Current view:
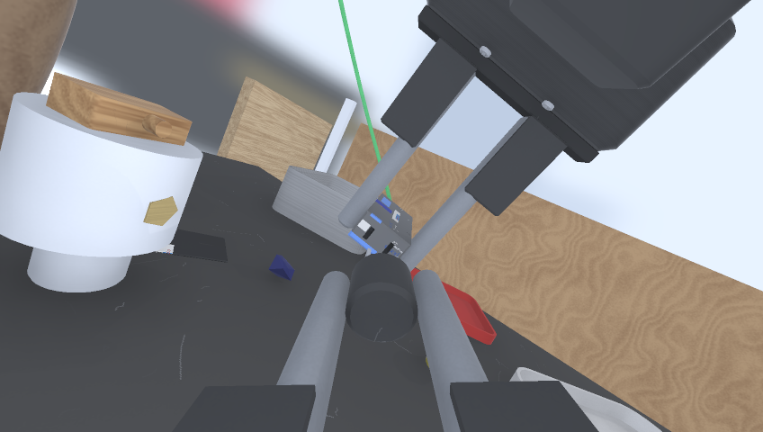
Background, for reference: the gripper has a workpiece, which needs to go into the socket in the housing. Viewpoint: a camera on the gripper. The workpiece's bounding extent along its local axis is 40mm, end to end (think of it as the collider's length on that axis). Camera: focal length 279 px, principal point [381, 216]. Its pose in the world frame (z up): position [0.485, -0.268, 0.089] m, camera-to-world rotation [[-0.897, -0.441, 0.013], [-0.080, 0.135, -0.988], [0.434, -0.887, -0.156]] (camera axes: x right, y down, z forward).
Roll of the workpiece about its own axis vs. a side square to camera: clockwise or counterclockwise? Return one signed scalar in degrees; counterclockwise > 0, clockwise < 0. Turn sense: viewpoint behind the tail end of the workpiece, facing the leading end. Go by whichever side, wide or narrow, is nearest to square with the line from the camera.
-18
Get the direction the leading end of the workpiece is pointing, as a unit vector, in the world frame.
[0.16, -0.98, 0.13]
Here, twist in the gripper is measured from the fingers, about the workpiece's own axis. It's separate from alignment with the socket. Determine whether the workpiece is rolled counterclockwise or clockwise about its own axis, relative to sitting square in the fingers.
Clockwise
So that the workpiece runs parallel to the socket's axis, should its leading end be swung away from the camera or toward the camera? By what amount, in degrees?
Away, 3 degrees
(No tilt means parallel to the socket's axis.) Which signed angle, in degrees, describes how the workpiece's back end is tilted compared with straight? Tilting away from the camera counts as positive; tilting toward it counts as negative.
+3°
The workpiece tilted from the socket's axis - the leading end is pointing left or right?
Left
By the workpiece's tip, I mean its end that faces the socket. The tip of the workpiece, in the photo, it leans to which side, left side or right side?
left
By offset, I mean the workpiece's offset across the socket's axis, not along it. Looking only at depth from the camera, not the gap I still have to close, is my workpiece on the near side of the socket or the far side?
It's on the far side.
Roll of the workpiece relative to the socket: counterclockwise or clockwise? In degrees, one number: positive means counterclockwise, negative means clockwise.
20
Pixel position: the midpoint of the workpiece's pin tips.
[380, 258]
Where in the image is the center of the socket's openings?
[378, 241]
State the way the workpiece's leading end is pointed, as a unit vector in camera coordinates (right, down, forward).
[-0.01, -0.32, 0.95]
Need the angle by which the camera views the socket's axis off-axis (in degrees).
19 degrees
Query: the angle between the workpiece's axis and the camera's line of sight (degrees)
27 degrees
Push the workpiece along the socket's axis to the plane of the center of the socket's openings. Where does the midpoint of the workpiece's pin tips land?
[384, 246]
